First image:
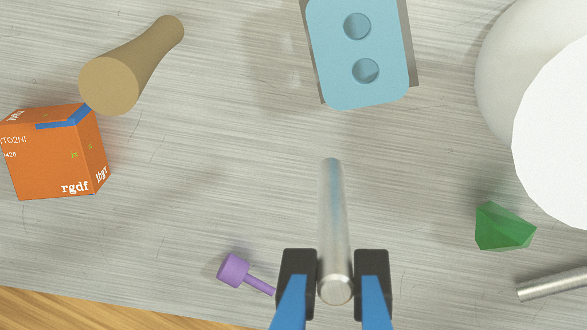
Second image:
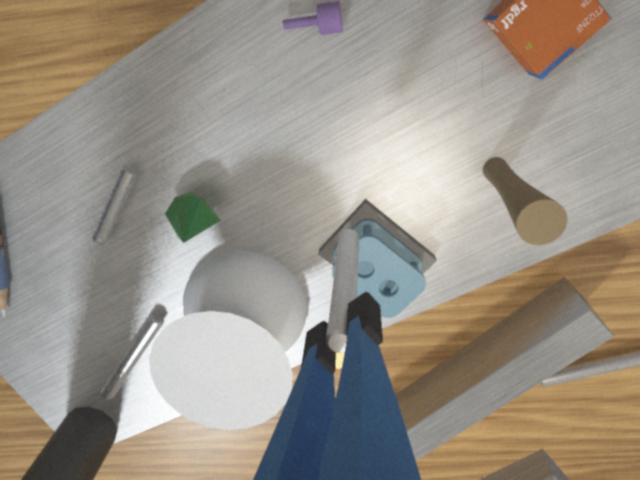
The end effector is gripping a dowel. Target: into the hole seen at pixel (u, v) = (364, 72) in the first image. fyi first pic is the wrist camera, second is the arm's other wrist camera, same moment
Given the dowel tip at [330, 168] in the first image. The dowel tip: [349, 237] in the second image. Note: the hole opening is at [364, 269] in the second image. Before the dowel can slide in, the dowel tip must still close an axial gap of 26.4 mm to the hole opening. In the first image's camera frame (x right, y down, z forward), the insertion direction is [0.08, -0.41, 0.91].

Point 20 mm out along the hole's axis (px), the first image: [365, 88]
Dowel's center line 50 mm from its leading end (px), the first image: [333, 234]
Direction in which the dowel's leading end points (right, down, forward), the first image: [0.03, -0.39, 0.92]
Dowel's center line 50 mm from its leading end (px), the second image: [344, 294]
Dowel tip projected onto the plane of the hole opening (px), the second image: [349, 217]
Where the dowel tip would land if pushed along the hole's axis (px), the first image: [332, 141]

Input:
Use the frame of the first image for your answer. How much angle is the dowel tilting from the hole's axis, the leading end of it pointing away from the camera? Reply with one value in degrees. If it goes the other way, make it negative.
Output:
1

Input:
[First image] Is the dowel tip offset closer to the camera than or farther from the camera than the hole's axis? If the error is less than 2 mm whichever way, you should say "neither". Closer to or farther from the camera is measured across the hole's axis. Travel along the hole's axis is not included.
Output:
Farther

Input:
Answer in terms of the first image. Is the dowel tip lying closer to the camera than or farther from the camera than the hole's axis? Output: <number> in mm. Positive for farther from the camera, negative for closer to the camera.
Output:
29.1

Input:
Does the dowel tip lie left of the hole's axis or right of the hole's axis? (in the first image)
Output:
Left

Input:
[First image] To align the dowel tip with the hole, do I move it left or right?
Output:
Right

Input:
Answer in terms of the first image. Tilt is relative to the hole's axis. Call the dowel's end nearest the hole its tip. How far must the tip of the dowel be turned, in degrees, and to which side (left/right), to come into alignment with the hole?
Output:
3 degrees, right

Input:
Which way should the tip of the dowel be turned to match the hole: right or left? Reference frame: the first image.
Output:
Right

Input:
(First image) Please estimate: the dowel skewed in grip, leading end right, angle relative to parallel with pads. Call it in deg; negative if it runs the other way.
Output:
-3
